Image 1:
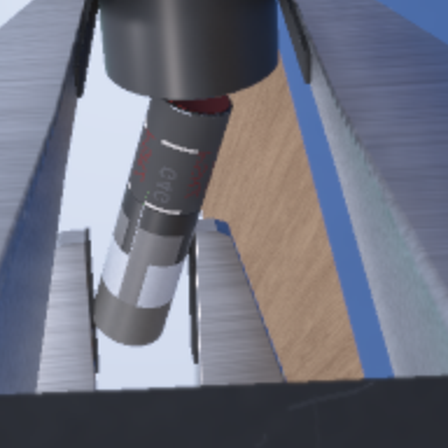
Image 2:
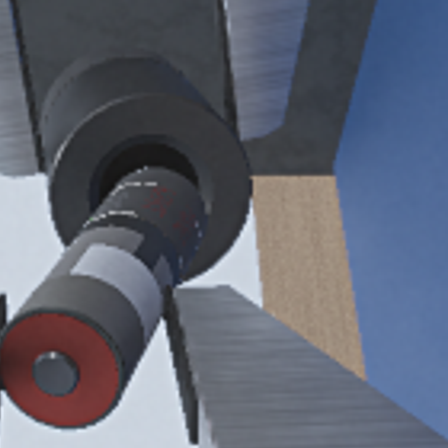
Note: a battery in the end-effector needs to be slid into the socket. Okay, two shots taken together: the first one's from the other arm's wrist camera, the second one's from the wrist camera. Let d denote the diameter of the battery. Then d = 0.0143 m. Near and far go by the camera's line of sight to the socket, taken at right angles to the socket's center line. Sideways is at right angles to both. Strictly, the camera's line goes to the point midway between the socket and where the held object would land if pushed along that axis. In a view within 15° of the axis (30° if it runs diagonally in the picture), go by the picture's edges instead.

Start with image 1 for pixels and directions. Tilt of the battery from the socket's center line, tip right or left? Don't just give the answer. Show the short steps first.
Tip at (194, 93)
50 mm back along its center line: (127, 319)
If it were straight, that would be at (212, 329)
The difference has a component of 83.6 px left
At about 5.19 px/mm, that's 83.6 / 5.19 = 16.1 mm
Its tail end leans asin(16.1 / 50) = 19° that way, so its tip points right
Answer: Right

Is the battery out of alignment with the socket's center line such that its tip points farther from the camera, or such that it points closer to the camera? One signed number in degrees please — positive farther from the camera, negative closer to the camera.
-1

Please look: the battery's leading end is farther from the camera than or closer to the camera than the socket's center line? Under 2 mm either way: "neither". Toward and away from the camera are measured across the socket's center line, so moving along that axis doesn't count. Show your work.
Image 1: tip at (194, 93), socket at (191, 61)
Image 2: tip at (157, 215), socket at (150, 194)
Let g be the gap along the axis, d the offset away from image 1's camera, and s the offset to the right in image 1
s ≈ 0.0 mm
In image 1 it looks 5.6 mm out along the axis: 0.91 g - 0.41 d = 5.6
In image 2 it looks 3.1 mm out along the axis: 0.27 g + 0.93 d + 0.25 s = 3.1
Solving: g = 6.8 mm, d = 1.4 mm
Answer: neither
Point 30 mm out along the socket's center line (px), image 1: (203, 213)
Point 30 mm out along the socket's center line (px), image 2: (177, 256)
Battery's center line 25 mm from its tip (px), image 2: (115, 281)
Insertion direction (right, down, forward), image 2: [0.01, -0.30, 0.95]
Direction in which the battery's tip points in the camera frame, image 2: [0.32, -0.35, 0.88]
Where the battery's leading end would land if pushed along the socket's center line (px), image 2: (152, 203)
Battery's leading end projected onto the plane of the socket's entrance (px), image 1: (191, 58)

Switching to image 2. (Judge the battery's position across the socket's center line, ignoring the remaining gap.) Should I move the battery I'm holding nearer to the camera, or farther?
I should move it nearer.

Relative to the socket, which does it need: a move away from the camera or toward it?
toward
